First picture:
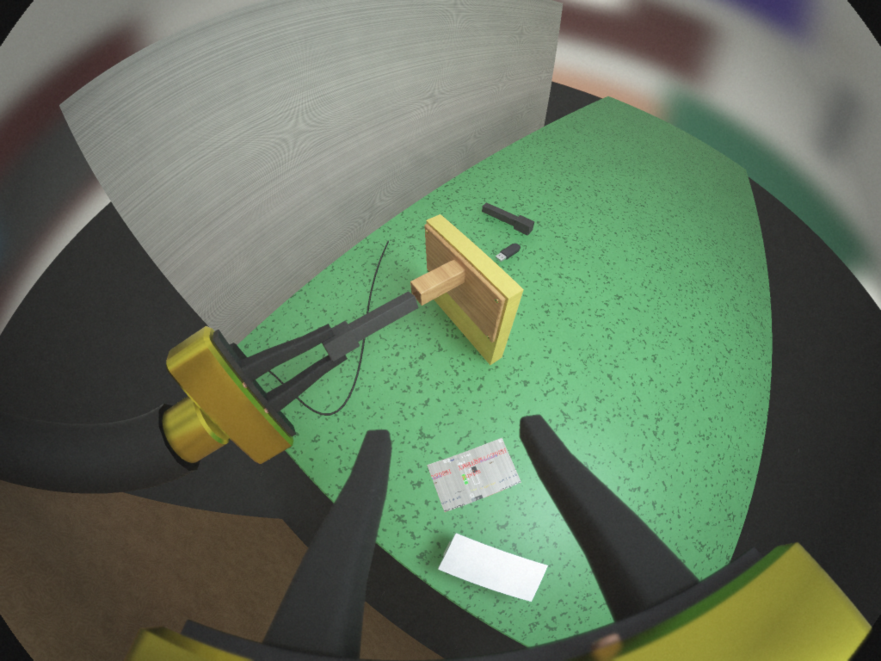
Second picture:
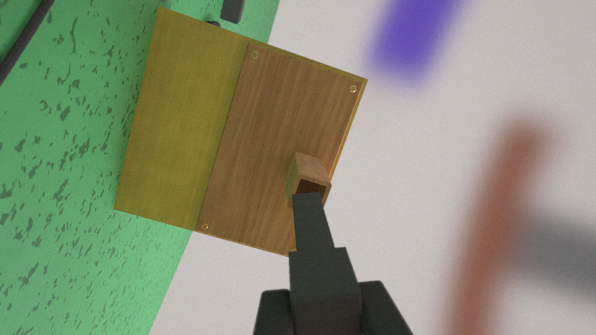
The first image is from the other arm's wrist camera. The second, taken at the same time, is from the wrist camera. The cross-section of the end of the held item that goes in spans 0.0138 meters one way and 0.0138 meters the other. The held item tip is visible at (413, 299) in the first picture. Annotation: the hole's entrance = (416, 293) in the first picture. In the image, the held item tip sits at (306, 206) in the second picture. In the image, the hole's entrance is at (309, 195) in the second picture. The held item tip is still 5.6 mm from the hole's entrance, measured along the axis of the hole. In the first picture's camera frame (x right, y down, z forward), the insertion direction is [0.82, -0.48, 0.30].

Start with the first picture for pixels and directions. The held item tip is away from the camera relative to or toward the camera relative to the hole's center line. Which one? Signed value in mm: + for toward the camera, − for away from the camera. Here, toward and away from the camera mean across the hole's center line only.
+2.0
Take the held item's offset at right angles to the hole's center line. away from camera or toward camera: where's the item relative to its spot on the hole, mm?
toward camera, 2.0 mm
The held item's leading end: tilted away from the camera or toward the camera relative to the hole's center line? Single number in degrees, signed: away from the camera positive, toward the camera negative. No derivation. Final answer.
0
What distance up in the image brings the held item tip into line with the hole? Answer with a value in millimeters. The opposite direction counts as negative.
+3.7
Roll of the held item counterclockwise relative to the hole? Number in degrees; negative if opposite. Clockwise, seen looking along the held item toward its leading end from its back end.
+22
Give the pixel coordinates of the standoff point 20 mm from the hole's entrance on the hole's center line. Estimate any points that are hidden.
(397, 303)
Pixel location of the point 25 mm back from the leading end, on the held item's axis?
(390, 312)
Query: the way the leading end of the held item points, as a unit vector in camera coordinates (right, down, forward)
[0.82, -0.48, 0.30]
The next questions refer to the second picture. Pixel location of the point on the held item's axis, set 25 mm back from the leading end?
(310, 226)
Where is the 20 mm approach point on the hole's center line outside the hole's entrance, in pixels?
(312, 209)
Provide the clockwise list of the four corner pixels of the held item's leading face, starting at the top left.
(291, 194), (319, 192), (320, 217), (293, 219)
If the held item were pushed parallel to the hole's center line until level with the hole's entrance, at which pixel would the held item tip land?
(305, 202)
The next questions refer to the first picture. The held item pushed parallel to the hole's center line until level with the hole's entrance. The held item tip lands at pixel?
(418, 296)
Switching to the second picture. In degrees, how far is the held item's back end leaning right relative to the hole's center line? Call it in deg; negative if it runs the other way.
0
